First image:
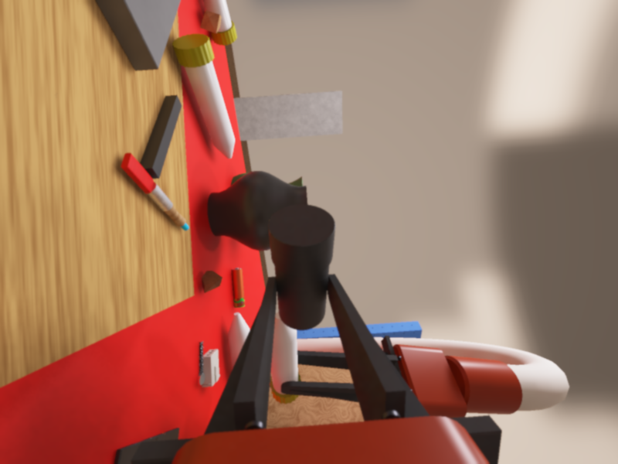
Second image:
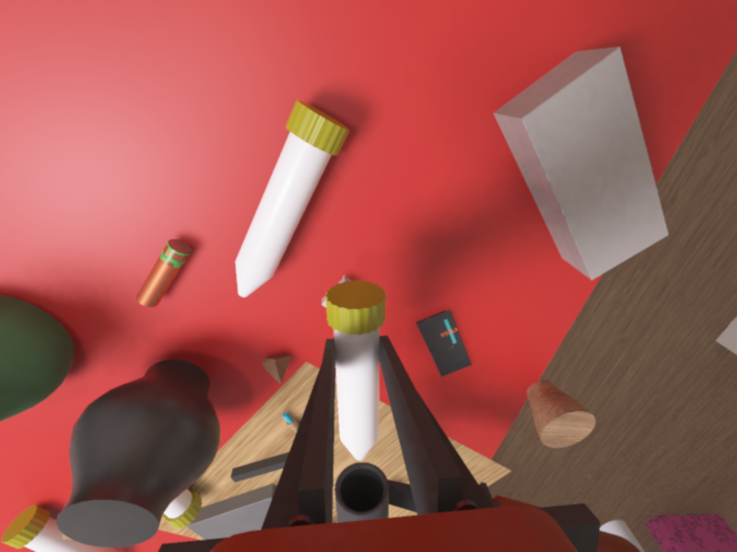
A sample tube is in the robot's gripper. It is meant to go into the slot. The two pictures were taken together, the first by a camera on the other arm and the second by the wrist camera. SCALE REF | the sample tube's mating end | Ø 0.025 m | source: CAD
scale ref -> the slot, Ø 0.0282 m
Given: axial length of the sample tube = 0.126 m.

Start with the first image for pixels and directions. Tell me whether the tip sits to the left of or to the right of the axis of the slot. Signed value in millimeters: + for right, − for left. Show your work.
Tip at (279, 315), slot at (302, 309)
Gap along the axis ≈ 6.4 mm
Pushed straight in, it lands at (278, 310)
Its miss has a component of 23.1 px left
Scale that way ≈ 1.35 px/mm
Offset = 23.1 / 1.35 = 17.1 mm
Final answer: -17.1

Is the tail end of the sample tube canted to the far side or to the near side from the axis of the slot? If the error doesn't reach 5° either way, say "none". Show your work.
Tip at (279, 315)
50 mm back along its center line: (282, 349)
If it were straight, that would be at (282, 349)
The difference has a component of 0.5 px to the near side
At about 1.1 px/mm, that's 0.5 / 1.1 = 0.5 mm
Its tail end leans asin(0.5 / 50) = 1° that way, so its tip points to the far side
Final answer: none

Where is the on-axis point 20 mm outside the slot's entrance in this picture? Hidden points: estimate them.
(302, 324)

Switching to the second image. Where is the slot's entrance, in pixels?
(361, 487)

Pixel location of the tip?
(359, 456)

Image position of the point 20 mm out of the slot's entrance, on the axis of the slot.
(361, 466)

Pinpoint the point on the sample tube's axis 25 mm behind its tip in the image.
(359, 430)

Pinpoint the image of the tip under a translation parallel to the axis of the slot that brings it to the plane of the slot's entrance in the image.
(359, 462)

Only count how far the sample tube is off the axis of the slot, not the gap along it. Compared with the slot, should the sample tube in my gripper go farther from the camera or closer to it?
It should go closer to the camera.

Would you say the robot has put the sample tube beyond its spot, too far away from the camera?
Yes
